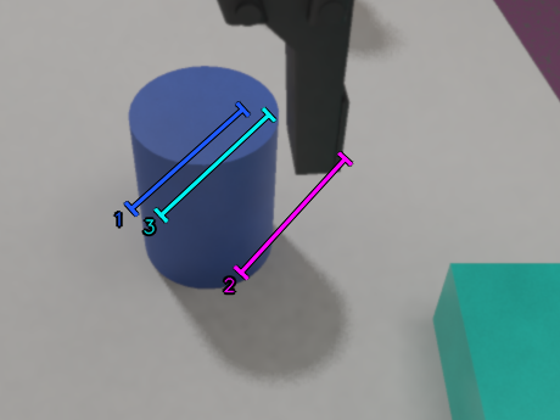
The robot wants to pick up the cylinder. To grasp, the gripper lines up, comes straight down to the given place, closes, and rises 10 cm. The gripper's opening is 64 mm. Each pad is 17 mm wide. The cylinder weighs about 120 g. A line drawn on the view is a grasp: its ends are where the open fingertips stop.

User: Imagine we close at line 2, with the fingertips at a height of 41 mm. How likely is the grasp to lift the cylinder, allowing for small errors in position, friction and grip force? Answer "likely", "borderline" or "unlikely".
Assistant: unlikely
